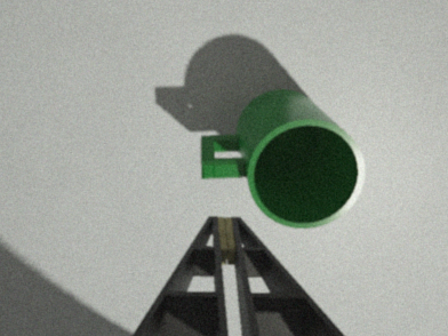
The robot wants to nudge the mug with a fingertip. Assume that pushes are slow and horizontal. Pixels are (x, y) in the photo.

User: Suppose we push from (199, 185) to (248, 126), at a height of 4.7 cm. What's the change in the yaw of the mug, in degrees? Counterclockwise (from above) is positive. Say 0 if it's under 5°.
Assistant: -40

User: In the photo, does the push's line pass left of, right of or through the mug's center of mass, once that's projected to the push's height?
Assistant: Left of it

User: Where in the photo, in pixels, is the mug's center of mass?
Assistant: (280, 148)

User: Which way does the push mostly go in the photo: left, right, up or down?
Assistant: up
